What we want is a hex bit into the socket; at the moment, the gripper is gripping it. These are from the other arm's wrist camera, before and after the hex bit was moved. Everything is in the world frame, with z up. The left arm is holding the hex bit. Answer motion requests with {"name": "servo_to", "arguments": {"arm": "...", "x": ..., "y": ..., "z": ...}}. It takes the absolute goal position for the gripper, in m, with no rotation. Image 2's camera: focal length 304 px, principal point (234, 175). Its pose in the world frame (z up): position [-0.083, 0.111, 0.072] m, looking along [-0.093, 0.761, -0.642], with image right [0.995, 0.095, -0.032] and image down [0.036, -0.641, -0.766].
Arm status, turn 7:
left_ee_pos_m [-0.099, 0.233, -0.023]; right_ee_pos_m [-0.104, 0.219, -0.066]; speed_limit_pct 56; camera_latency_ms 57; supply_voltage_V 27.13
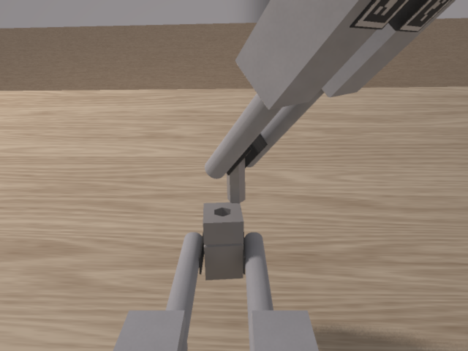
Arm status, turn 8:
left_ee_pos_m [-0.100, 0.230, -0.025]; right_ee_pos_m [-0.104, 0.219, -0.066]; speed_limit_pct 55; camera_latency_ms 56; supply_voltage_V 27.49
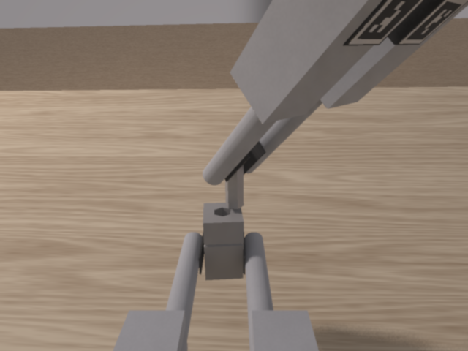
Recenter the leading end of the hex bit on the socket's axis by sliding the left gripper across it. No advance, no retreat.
{"name": "servo_to", "arguments": {"arm": "left", "x": -0.106, "y": 0.227, "z": -0.024}}
